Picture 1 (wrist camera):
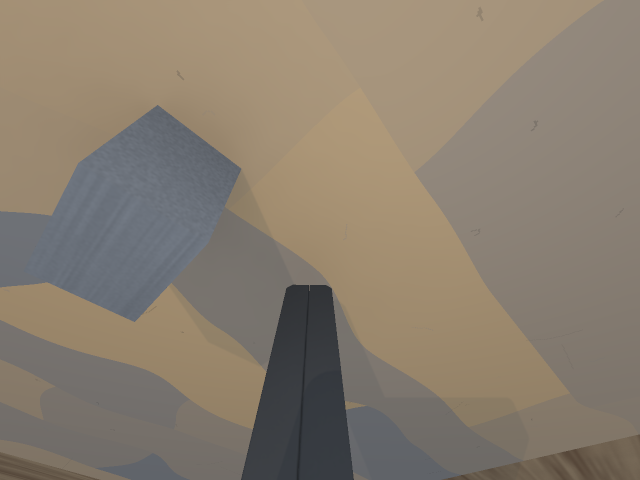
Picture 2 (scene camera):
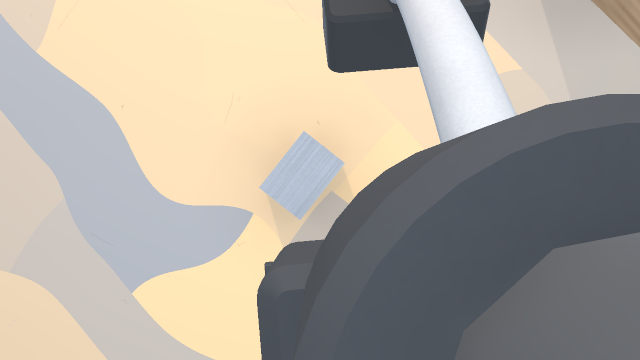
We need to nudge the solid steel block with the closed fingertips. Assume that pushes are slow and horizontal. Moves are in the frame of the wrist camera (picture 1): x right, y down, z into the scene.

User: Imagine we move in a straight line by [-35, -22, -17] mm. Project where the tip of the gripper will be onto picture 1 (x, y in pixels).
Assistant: [162, 210]

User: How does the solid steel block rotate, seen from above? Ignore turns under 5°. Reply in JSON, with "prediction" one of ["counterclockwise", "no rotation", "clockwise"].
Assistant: {"prediction": "clockwise"}

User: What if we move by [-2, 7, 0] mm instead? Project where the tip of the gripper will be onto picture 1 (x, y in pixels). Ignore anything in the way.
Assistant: [304, 315]

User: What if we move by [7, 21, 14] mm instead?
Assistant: [331, 345]
